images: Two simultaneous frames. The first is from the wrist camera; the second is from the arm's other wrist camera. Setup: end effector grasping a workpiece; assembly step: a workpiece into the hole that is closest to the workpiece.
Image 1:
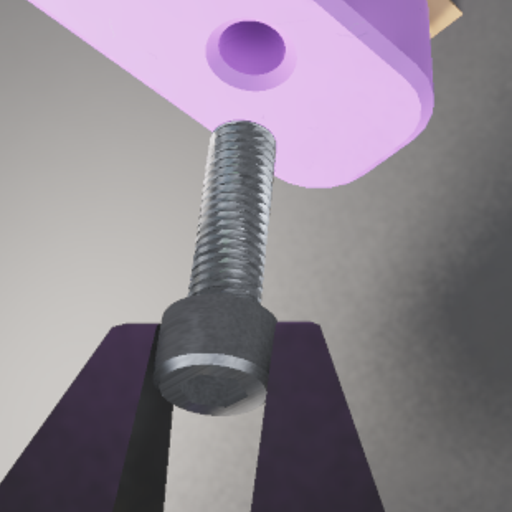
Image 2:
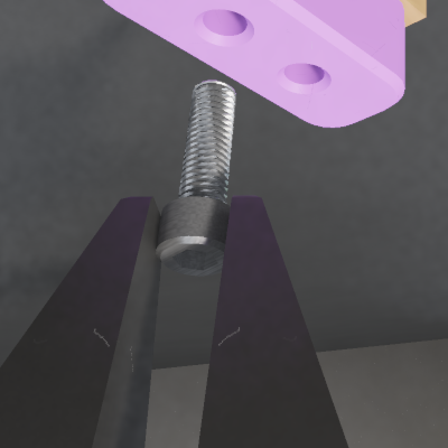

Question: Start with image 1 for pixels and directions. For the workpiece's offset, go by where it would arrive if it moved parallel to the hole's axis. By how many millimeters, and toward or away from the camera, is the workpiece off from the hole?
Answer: 0.7 mm away from the camera.
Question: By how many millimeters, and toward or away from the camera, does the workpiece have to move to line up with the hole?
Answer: 0.7 mm toward the camera.
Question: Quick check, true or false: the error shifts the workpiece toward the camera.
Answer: False
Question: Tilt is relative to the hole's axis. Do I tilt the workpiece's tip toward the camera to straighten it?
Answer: No.
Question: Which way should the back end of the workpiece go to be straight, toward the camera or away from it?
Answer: Toward the camera, by 8°.
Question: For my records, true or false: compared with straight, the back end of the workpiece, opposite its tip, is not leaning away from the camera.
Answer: False
